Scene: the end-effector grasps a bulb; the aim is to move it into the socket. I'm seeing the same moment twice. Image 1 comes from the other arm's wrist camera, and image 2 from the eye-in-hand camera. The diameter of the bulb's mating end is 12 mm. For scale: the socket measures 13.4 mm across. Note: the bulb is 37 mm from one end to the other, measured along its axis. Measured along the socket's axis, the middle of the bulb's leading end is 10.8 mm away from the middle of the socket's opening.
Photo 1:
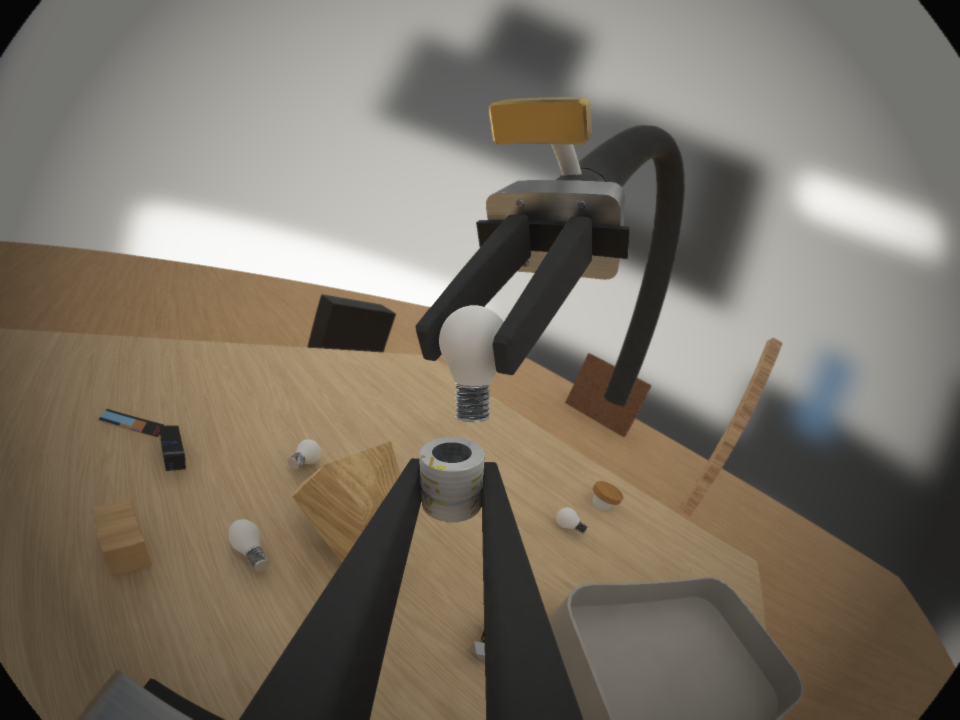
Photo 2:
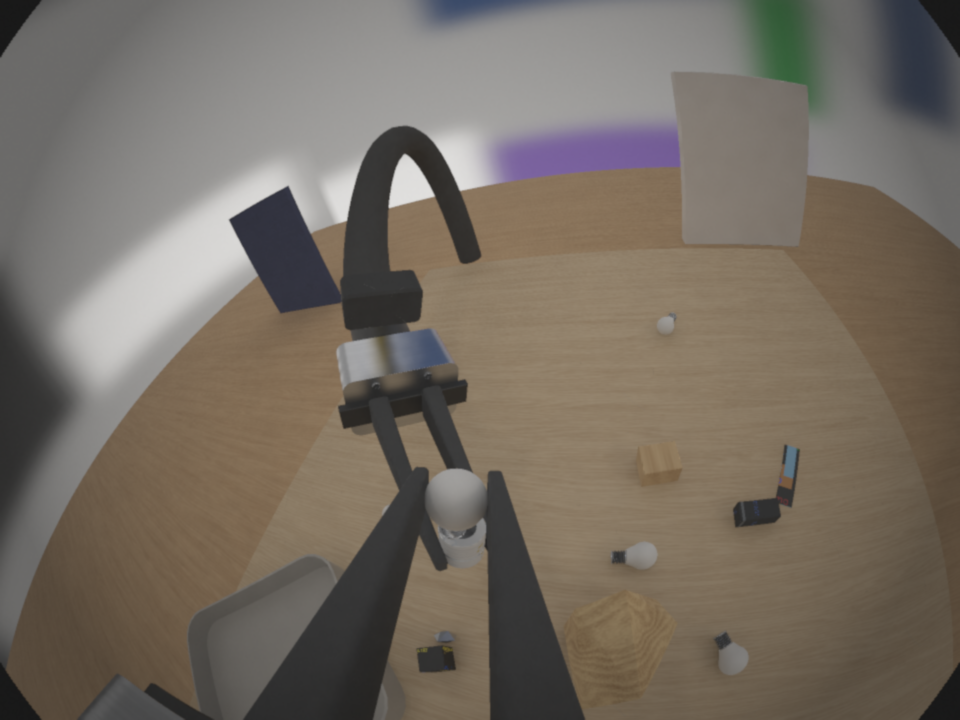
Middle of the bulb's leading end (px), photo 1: [472, 417]
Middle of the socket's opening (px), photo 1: [451, 452]
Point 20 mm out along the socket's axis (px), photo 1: [452, 397]
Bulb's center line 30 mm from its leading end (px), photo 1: [474, 328]
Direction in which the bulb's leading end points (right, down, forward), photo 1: [-0.03, 0.99, 0.10]
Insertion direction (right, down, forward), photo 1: [-0.04, 0.96, 0.28]
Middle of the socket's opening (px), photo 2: [461, 526]
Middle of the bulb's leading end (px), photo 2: [452, 527]
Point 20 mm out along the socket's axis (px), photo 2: [461, 501]
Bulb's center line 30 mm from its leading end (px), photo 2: [457, 494]
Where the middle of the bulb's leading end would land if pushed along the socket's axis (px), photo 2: [452, 539]
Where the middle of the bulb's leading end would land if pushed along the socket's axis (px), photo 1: [471, 445]
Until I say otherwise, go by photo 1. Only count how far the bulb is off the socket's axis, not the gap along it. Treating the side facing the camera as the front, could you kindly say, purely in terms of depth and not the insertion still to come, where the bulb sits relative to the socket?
Behind it
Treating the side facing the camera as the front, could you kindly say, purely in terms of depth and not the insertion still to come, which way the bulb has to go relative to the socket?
Toward the front
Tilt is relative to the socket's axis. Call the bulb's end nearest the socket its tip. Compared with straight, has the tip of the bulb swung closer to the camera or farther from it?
closer
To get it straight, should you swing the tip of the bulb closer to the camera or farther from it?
farther
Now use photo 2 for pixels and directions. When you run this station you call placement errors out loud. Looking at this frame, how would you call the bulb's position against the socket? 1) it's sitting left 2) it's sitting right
1
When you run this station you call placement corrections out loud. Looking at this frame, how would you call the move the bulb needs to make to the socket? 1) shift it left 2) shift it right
2
